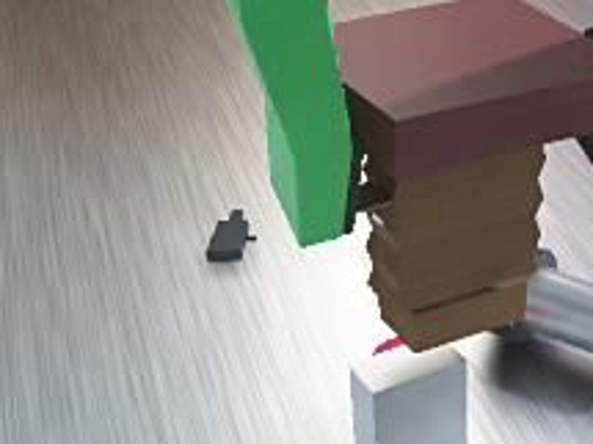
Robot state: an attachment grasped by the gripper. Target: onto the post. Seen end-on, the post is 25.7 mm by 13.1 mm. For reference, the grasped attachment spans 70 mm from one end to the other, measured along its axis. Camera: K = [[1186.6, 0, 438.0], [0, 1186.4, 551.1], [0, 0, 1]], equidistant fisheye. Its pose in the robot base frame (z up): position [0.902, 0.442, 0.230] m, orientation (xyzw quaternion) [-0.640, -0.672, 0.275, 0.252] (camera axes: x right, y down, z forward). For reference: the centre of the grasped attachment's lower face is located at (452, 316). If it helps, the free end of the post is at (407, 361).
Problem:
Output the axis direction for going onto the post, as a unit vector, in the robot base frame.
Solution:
[0.00, 0.00, -1.00]
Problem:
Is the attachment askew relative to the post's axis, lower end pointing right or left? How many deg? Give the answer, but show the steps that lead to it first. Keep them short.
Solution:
Lower end at (452, 316)
50 mm back along its center line: (456, 131)
If it were straight, that would be at (450, 131)
The difference has a component of 5.4 px right
At about 4.59 px/mm, that's 5.4 / 4.59 = 1.2 mm
Its top leans asin(1.2 / 50) = 1° that way, so its lower end points left
Answer: Left, 1°
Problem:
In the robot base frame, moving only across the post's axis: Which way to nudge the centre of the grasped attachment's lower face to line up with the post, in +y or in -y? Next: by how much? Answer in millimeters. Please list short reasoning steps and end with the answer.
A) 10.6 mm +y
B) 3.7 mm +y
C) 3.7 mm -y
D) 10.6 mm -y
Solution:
Move right ≈ -11.1 mm, along [-0.07, 1.00, 0.00]
Move away from the camera ≈ -6.7 mm, along [-1.00, -0.07, 0.00]
y: -11.1 × 1.0 + -6.7 × -0.07 = -10.6 mm
Answer: D
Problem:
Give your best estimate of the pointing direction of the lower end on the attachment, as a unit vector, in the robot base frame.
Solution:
[0.01, -0.02, -1.00]
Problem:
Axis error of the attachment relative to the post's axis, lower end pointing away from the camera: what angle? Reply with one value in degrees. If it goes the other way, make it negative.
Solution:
0
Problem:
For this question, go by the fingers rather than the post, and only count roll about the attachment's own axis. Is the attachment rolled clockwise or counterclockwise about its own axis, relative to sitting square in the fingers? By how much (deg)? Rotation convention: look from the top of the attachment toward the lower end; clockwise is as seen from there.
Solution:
Counterclockwise, 5°
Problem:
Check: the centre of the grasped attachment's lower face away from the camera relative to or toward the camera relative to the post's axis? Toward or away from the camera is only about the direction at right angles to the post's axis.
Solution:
Away
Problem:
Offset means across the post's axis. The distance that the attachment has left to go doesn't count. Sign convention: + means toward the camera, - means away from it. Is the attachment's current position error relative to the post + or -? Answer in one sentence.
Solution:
The error is -.
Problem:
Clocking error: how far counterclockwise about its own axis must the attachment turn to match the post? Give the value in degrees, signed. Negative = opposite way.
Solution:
-1
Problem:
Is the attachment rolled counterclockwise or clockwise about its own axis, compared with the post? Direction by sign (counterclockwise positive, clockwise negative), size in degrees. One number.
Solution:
1
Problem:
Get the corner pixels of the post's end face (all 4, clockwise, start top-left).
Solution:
(348, 364), (440, 332), (467, 359), (372, 393)
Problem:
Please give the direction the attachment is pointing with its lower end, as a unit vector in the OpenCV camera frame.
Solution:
[-0.01, 0.70, 0.72]
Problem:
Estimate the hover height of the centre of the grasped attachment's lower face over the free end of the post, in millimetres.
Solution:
8.4 mm
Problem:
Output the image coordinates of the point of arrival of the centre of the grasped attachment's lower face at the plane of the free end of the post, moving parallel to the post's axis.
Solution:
(452, 344)
